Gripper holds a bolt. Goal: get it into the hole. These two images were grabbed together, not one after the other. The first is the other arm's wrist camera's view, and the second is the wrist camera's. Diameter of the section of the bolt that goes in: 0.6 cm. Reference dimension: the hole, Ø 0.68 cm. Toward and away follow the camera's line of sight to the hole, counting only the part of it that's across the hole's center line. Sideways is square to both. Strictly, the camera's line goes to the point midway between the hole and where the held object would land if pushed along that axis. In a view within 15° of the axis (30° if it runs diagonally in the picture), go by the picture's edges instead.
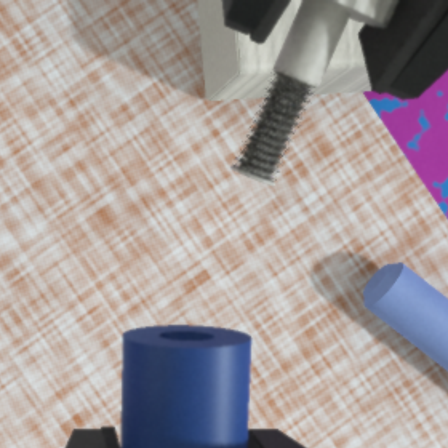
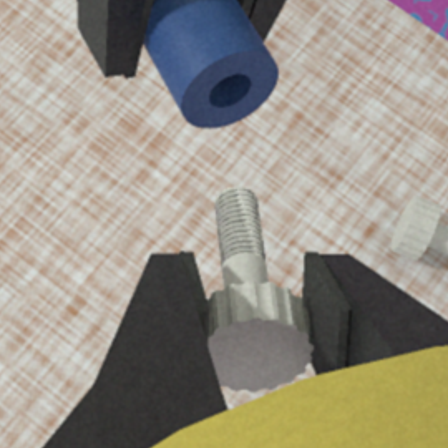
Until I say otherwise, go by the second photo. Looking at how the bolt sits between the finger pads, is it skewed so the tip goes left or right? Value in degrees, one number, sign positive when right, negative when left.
0.0
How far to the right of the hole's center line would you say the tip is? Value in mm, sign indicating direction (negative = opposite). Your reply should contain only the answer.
-7.0
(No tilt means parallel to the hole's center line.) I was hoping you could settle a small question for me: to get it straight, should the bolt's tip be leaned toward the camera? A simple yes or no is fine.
Yes
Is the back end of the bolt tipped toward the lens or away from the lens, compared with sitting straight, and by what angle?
Toward the lens, 15.4°
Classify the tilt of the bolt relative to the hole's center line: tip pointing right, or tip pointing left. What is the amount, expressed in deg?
Right, 15.0°
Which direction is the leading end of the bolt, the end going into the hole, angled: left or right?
right
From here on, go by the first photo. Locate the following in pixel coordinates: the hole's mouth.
x=186, y=335
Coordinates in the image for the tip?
x=252, y=177
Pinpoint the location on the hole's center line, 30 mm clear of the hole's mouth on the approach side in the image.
x=194, y=84
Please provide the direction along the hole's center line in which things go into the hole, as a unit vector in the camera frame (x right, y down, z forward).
[0.00, 0.98, 0.21]
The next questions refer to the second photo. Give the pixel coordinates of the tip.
x=236, y=201
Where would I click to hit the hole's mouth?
x=230, y=91
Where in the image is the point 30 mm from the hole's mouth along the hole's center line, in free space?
x=322, y=245
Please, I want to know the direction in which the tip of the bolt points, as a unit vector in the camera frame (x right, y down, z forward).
[0.01, -0.70, 0.71]
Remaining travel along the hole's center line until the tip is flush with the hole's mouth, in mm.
19.1 mm
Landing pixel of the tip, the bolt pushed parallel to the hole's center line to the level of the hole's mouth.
x=182, y=104
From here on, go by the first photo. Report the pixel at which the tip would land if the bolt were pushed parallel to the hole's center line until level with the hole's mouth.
x=245, y=333
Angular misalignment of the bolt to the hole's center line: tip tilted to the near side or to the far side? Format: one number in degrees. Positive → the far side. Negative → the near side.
0.5
